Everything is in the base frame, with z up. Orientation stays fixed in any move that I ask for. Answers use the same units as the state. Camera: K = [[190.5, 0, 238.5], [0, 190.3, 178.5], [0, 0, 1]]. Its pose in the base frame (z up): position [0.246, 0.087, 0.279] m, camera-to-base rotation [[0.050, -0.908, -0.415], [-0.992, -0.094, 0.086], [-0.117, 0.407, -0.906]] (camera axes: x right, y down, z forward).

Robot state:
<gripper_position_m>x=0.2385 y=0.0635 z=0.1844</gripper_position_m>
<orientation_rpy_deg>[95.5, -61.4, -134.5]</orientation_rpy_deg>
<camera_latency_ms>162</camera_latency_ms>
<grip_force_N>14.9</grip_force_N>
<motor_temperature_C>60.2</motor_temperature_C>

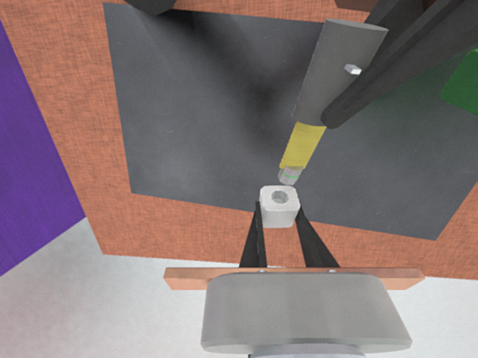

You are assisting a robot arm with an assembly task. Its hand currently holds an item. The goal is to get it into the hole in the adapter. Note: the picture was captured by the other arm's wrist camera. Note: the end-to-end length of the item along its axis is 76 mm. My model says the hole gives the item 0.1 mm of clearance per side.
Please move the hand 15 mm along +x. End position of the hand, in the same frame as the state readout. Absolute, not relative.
x=0.2535 y=0.0635 z=0.1844
